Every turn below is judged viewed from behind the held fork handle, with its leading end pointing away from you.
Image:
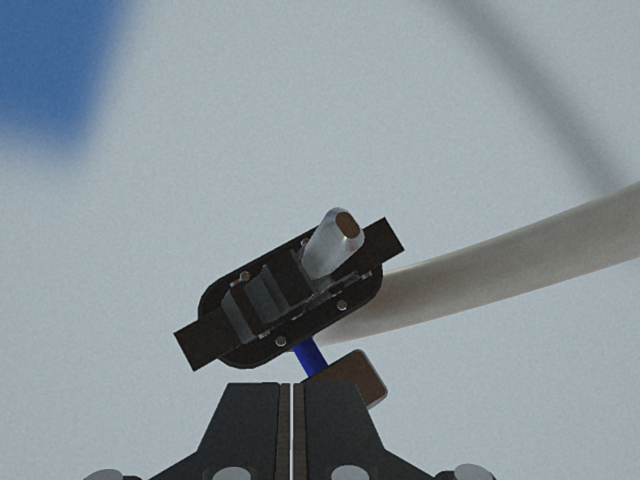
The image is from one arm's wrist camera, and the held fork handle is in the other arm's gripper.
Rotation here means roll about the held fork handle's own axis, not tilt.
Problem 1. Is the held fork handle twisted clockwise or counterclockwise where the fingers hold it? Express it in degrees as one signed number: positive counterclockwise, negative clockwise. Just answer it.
-6
